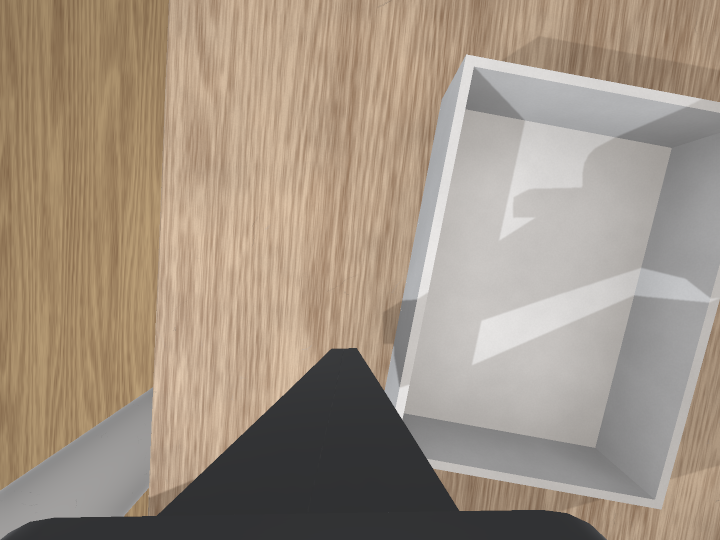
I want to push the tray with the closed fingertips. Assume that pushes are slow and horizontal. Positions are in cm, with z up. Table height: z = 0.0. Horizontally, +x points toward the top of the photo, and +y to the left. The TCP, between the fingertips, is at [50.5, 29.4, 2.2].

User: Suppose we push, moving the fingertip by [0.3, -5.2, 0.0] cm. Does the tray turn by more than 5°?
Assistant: Yes
